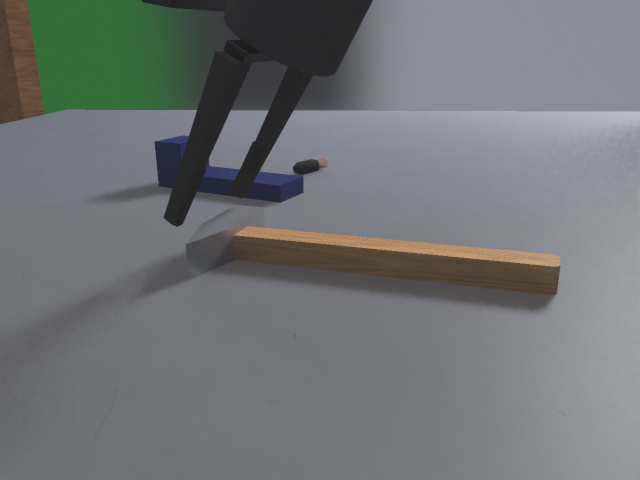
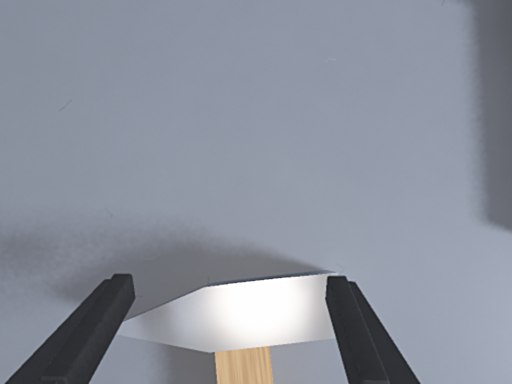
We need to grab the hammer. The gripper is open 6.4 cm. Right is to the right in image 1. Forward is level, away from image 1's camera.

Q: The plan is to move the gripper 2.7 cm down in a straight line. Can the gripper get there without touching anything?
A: No
